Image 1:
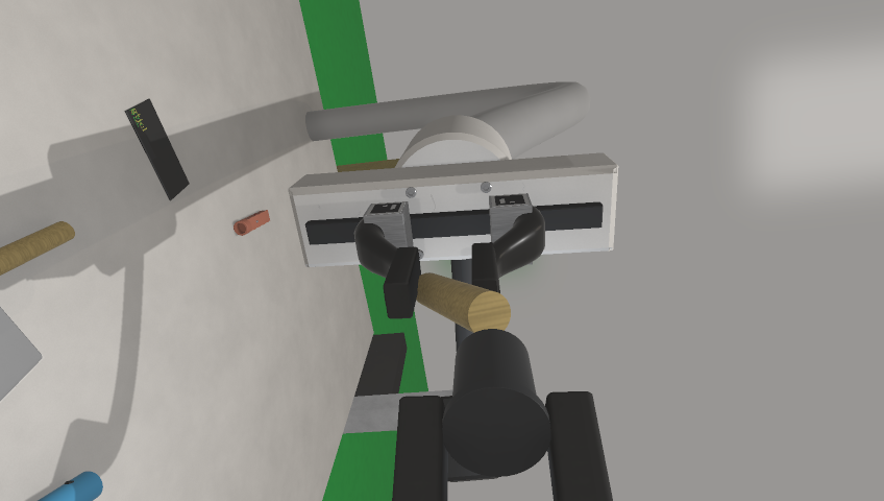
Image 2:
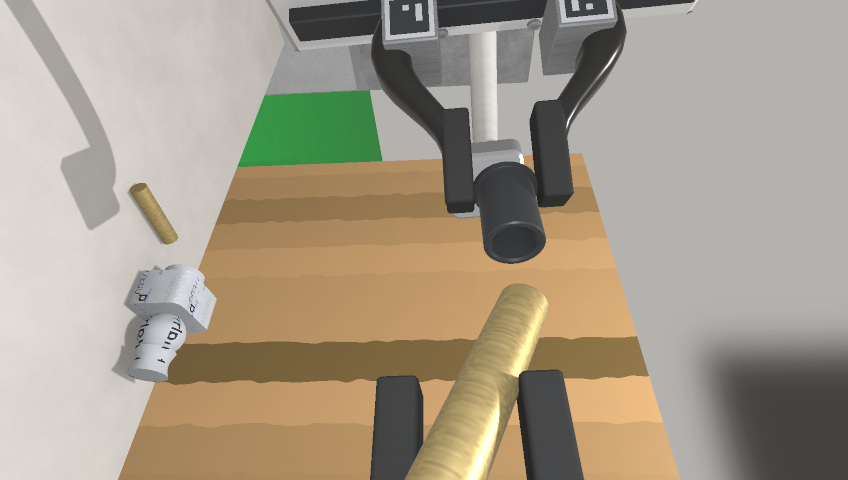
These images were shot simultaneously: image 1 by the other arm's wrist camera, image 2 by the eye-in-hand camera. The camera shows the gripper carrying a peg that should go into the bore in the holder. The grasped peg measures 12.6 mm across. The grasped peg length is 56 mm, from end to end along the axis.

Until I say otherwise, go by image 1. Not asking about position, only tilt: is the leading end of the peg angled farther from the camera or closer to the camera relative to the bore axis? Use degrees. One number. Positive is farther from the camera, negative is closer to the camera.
-15

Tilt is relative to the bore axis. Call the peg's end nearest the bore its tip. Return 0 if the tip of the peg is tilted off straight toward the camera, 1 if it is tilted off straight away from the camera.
0

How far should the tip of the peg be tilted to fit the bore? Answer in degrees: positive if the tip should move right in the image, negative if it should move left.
-24°

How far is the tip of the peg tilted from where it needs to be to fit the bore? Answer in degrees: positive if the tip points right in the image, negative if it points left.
+24°

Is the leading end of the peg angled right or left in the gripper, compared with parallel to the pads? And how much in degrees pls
24 degrees right

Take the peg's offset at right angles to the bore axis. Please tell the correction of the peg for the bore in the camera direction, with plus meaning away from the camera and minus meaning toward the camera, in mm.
+3.0 mm

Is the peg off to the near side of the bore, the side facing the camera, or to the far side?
near

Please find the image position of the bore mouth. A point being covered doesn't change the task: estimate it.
(492, 360)

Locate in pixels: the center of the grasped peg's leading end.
(489, 314)

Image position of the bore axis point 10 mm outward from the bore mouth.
(490, 339)

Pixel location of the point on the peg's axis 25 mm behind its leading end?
(457, 301)

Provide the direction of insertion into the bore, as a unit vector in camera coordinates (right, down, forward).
[-0.07, 0.33, -0.94]

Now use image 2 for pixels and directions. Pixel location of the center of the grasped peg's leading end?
(523, 303)

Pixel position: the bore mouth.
(514, 244)

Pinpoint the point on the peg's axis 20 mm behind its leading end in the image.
(499, 358)

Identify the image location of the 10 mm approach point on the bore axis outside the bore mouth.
(519, 272)

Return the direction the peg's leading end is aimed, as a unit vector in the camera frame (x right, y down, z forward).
[0.43, -0.51, 0.75]

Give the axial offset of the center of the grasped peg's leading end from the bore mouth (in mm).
17.9

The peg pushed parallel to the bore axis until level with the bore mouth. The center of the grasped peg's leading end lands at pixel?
(514, 251)

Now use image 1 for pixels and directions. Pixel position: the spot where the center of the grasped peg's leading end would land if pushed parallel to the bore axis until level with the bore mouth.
(491, 349)
